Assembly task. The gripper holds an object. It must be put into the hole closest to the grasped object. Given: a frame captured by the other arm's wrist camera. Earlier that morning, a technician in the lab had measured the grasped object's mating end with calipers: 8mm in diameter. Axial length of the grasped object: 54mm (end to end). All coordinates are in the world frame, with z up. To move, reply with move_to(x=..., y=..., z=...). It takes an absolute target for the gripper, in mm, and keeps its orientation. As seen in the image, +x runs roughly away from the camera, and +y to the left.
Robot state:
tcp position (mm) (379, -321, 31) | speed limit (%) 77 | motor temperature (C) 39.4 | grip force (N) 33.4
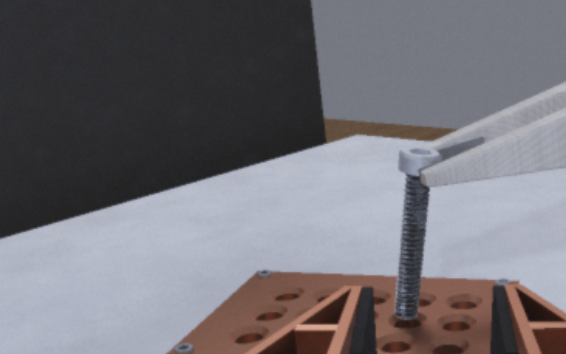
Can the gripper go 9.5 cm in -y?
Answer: move_to(x=379, y=-416, z=31)
